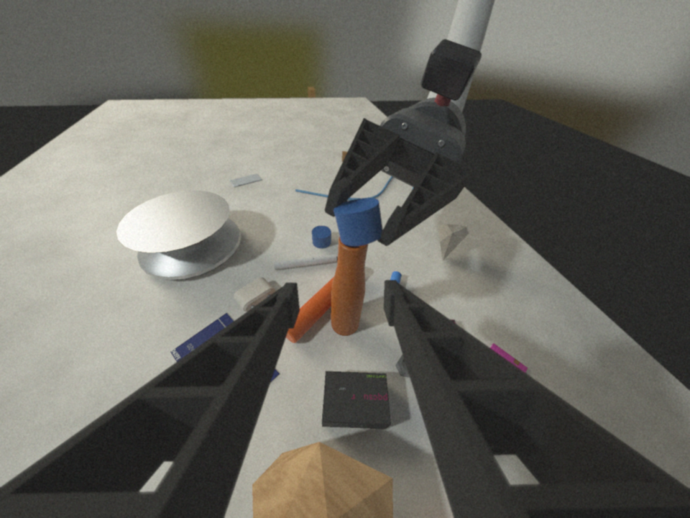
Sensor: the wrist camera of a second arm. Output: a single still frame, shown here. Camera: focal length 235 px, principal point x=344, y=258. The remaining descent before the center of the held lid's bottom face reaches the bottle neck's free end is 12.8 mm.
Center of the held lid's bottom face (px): x=361, y=236
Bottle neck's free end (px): x=353, y=239
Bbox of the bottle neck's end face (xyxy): [338, 229, 368, 250]
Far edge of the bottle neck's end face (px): x=355, y=229
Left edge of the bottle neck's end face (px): x=338, y=237
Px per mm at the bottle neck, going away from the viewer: 1.0
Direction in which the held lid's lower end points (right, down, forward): [0.20, 0.86, 0.48]
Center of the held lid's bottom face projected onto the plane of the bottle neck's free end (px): x=359, y=251

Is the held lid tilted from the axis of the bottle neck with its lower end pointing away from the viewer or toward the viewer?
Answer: Toward

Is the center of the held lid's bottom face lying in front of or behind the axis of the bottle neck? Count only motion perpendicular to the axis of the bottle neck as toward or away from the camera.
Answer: In front

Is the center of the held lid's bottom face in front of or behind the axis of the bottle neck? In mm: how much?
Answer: In front, 10 mm

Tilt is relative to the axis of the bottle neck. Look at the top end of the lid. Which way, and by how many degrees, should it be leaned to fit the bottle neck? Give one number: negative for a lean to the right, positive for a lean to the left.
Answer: -16.3°
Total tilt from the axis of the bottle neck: 23.2°
